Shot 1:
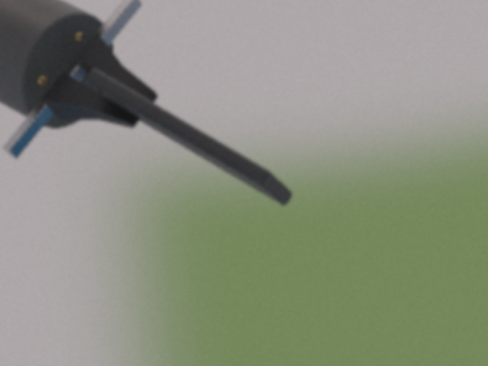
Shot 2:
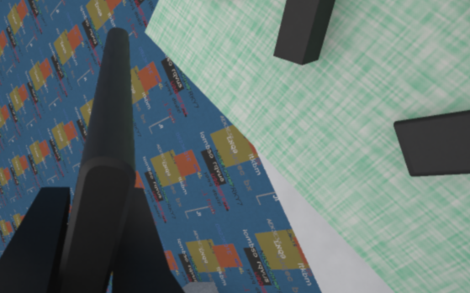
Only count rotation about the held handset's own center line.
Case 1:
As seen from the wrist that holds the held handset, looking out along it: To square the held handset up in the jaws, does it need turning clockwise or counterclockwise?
counterclockwise

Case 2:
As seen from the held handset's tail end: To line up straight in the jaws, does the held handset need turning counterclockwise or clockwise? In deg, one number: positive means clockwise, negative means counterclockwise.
-12.1

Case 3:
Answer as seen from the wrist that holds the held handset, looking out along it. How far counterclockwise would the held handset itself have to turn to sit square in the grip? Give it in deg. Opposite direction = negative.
12.1

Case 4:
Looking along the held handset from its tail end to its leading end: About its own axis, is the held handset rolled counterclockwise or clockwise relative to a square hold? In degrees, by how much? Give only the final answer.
clockwise, 12.1 degrees
